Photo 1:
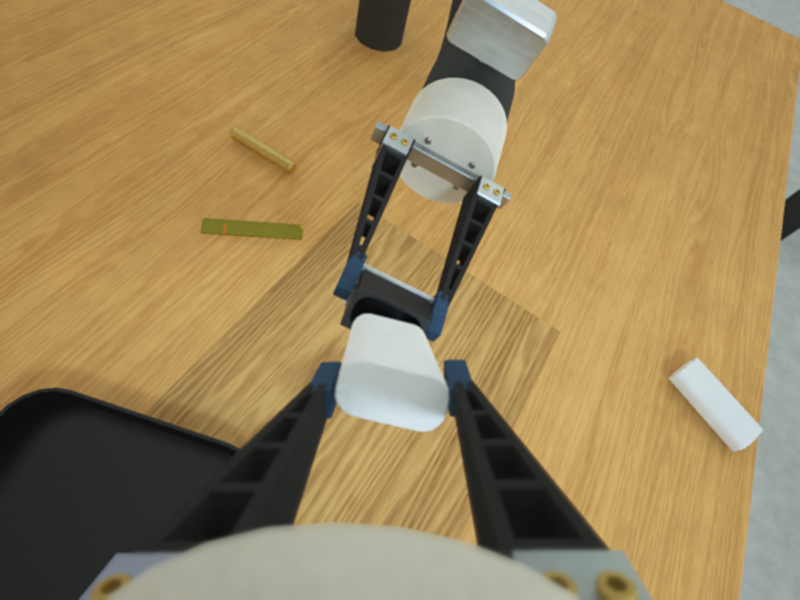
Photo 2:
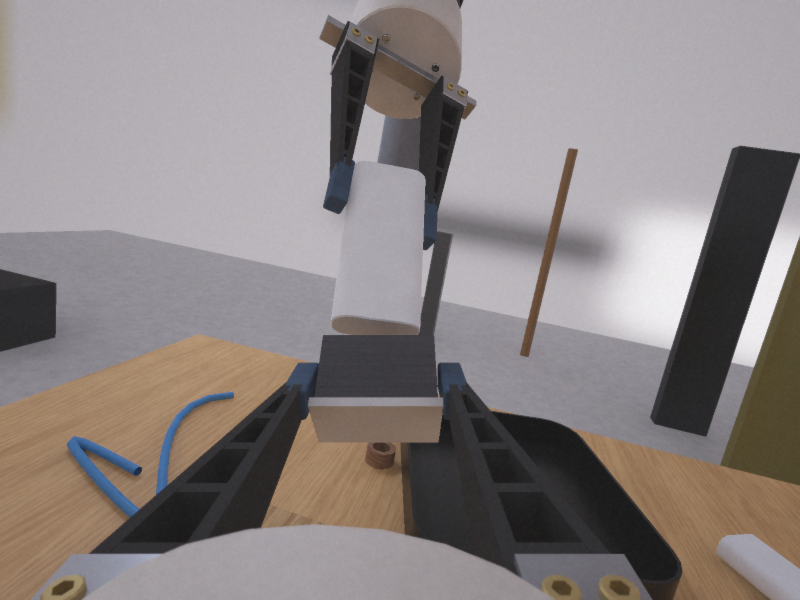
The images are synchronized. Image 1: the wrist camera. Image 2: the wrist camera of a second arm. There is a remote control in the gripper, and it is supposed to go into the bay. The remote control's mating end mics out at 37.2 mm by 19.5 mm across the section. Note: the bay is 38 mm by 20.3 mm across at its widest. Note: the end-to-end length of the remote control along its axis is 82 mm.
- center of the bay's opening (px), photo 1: (385, 323)
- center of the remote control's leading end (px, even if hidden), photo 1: (387, 337)
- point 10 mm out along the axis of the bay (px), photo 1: (384, 332)
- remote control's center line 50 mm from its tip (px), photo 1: (390, 367)
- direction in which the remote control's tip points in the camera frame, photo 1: [-0.05, -0.15, 0.99]
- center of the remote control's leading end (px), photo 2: (375, 329)
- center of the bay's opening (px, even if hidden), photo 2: (379, 352)
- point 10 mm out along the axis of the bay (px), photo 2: (380, 332)
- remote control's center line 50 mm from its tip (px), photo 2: (383, 230)
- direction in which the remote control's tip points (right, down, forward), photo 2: [-0.05, 0.89, -0.46]
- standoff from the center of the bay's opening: 12.6 mm
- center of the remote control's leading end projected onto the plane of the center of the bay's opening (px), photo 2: (374, 354)
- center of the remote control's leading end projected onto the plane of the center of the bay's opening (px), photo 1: (388, 326)
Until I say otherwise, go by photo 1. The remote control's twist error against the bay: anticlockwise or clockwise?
The twist error is anticlockwise.
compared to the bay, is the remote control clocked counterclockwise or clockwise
counterclockwise
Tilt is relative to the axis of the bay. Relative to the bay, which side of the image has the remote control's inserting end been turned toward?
Left
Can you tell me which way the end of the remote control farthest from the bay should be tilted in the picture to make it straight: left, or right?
Left
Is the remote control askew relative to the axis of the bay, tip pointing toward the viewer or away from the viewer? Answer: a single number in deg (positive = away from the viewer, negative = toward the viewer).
15
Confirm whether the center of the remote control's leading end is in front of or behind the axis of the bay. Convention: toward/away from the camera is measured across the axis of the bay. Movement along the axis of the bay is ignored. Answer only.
behind
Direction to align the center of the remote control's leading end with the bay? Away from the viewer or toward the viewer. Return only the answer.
toward
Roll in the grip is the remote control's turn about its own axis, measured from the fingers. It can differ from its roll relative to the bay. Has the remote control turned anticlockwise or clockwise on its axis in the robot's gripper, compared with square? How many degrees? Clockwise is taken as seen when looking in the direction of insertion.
clockwise, 16°
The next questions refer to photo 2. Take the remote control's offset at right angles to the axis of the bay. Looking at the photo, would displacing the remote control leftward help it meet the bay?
No
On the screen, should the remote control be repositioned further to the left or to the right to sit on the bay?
It should be repositioned further to the right.
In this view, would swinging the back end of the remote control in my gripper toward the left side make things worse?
No
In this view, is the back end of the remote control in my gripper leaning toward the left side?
No
